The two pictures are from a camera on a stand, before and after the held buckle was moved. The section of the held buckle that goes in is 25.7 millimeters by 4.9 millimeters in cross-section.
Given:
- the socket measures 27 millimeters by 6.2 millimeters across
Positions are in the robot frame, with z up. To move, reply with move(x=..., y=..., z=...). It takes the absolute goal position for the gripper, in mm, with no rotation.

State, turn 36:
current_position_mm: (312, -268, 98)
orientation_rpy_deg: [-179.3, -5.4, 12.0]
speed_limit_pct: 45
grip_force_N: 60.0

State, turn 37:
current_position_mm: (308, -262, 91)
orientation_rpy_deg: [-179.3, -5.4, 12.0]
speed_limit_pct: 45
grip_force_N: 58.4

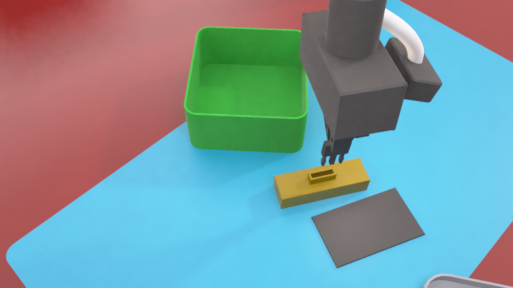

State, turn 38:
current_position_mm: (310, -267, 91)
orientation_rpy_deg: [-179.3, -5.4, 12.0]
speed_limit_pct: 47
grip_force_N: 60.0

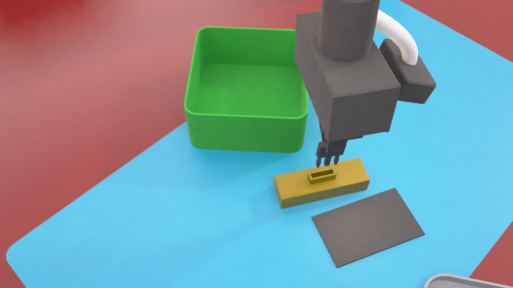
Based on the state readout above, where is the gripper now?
(310, -267, 91)
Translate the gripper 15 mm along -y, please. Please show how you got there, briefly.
Now at (310, -267, 91)
Move by (0, -15, 0)
x: 310 + 0 = 310
y: -267 - 15 = -282
z: 91 + 0 = 91
Answer: move(x=310, y=-282, z=91)
